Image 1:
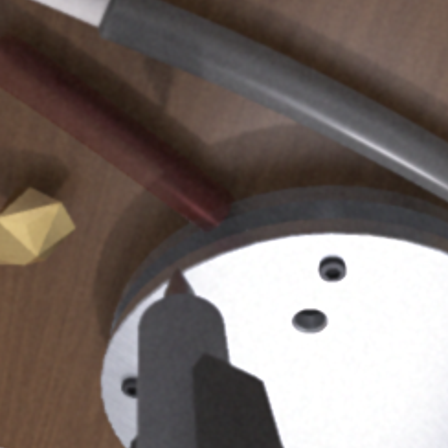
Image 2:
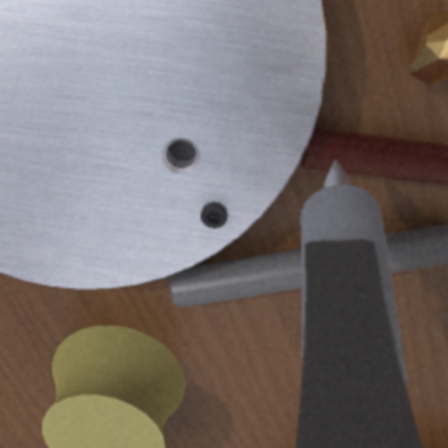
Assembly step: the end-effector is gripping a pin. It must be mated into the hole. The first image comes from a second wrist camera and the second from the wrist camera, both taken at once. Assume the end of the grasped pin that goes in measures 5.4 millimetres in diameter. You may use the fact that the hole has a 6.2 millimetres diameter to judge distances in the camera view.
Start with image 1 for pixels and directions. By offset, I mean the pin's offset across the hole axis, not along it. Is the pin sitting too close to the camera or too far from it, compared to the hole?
Too close
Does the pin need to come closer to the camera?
No.
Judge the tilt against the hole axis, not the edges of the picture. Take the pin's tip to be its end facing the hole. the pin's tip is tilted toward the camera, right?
no
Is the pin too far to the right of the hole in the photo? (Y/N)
N
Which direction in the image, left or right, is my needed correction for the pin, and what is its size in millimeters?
Right, 25.2 mm
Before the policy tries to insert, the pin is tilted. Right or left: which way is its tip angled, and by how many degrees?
Left, 8.4 degrees
